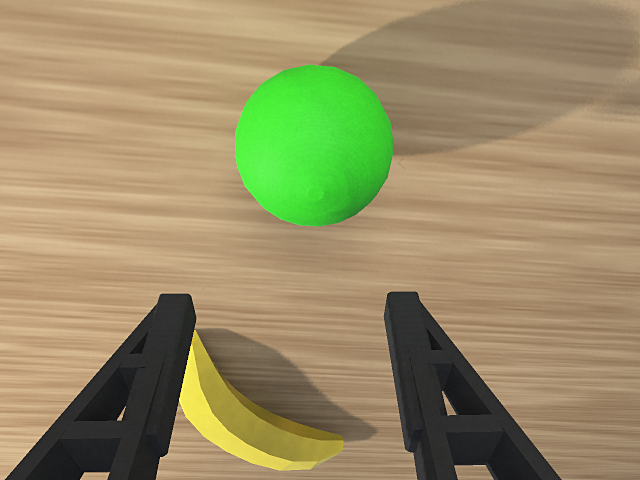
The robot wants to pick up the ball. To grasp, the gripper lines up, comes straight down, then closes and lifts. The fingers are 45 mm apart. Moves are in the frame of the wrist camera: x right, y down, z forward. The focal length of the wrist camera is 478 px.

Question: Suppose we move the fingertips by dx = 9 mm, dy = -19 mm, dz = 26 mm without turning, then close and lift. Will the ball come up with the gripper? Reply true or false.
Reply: false

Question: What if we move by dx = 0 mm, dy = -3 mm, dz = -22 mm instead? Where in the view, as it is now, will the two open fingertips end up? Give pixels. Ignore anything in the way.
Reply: (163, 304) and (400, 302)

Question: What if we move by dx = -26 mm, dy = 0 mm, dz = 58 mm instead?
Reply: (164, 283) and (290, 282)
